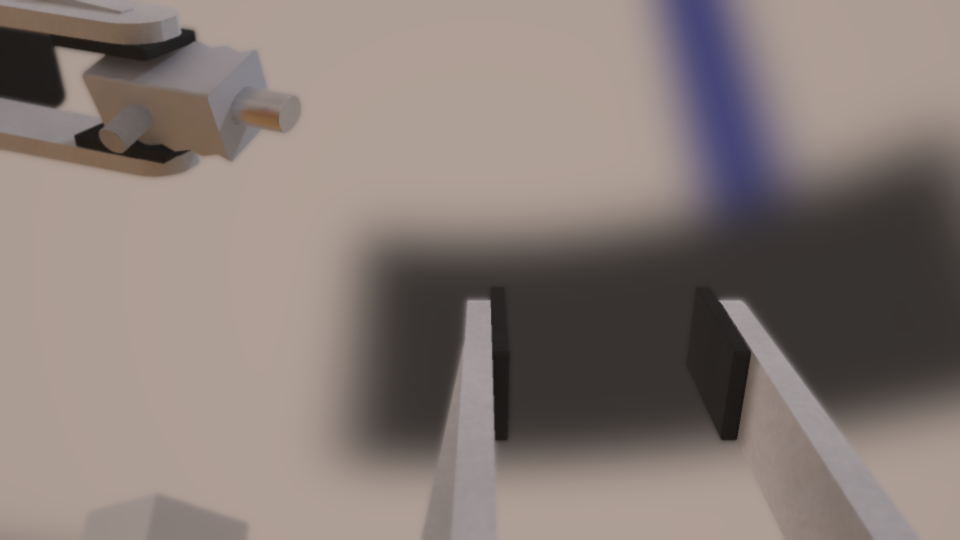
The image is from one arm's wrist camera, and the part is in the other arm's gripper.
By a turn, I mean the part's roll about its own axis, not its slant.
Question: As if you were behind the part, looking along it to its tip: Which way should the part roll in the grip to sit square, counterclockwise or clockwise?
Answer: counterclockwise
